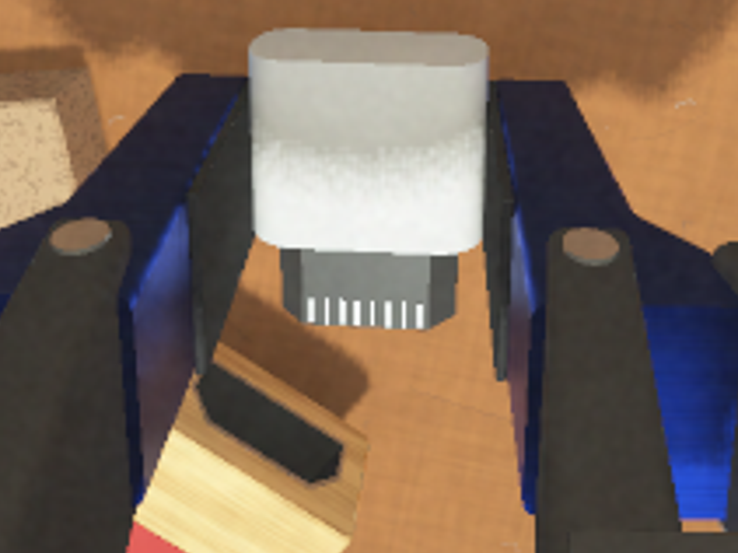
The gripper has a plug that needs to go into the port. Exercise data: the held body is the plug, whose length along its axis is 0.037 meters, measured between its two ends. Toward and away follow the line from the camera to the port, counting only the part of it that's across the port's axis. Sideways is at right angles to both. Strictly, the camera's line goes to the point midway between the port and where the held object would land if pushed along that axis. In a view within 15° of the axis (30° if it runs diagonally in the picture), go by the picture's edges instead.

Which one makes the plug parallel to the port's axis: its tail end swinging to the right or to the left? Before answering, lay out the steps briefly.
Leading end at (369, 308)
30 mm back along its center line: (369, 96)
If it were straight, that would be at (505, 147)
The difference has a component of 135.5 px to the left
At about 8.14 px/mm, that's 135.5 / 8.14 = 16.6 mm
Its tail end leans asin(16.6 / 30) = 34° that way, so its leading end points to the right
=> Right

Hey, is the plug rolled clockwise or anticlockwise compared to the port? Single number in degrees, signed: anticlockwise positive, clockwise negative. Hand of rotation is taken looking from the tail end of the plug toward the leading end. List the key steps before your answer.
Across its leading end, its midline runs from (282, 303) to (456, 312)
Matched to the port, that would run from (283, 303) to (456, 313)
So it's rolled about 1° anticlockwise
=> 1
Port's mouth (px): (268, 427)
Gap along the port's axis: 25.3 mm
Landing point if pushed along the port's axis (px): (268, 427)
